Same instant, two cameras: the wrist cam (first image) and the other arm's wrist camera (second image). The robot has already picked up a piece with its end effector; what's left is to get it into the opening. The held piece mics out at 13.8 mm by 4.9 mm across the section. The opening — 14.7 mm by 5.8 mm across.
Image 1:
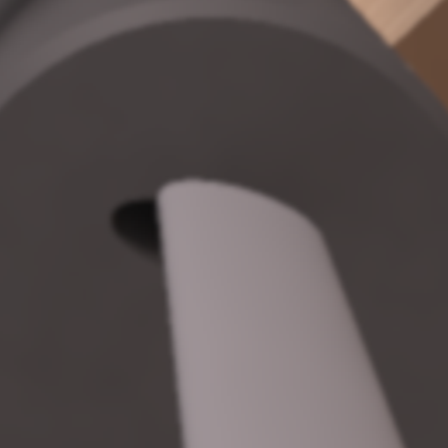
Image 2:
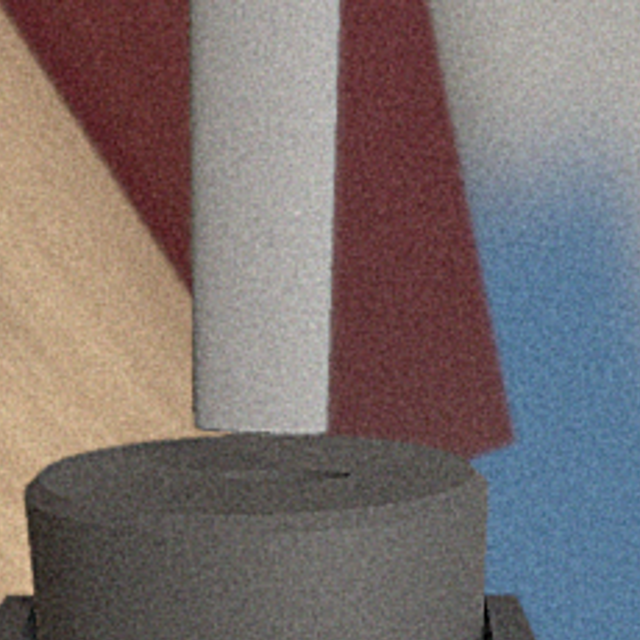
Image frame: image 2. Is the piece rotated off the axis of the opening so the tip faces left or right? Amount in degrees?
Left, 2.3 degrees

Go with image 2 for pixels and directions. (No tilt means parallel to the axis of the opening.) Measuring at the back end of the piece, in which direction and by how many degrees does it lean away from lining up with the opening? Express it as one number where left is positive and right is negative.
-2.3°

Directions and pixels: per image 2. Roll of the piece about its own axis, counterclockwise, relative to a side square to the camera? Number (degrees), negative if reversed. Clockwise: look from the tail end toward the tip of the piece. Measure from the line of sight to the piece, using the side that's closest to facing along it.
-4.1

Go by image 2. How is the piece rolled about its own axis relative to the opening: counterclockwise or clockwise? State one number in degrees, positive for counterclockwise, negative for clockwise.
+0.5

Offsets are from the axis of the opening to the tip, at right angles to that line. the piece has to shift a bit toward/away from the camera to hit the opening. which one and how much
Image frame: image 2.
away, 4.1 mm

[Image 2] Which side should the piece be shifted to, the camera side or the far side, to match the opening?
The far side, 4.1 mm.
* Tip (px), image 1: [240, 219]
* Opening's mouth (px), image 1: [194, 241]
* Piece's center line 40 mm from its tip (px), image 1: [289, 414]
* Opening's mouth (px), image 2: [283, 475]
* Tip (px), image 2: [259, 431]
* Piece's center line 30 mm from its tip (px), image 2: [263, 110]
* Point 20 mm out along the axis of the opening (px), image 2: [278, 280]
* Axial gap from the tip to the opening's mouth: 5.3 mm
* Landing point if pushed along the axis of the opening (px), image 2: [261, 482]
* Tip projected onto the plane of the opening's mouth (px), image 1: [233, 200]

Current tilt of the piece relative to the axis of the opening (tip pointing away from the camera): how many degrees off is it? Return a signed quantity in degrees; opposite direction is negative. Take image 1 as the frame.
+1.4

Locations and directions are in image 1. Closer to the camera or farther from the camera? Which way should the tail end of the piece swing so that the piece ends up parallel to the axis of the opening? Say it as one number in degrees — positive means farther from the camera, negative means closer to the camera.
+1.4
